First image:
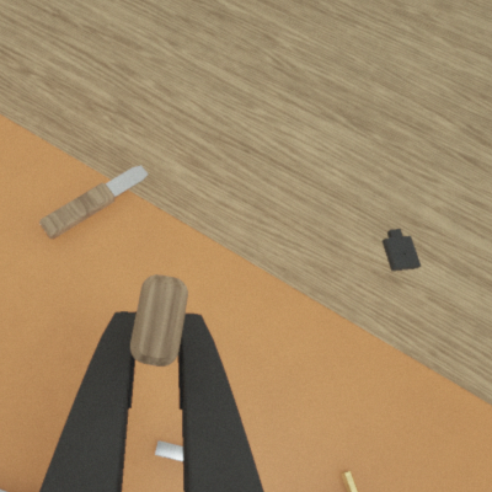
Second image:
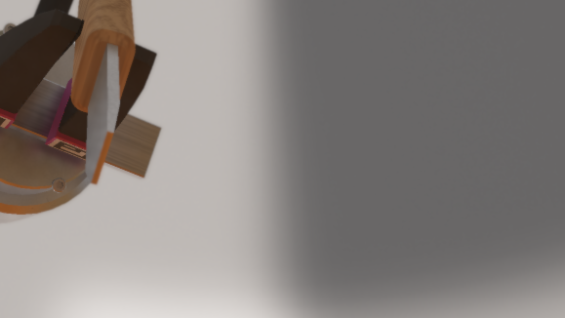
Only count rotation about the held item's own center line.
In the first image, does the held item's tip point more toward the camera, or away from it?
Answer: away

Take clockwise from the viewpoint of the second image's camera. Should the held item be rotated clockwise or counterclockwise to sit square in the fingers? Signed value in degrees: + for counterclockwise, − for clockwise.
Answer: -8.6

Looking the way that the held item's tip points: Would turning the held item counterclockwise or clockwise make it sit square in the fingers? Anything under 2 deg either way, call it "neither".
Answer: counterclockwise
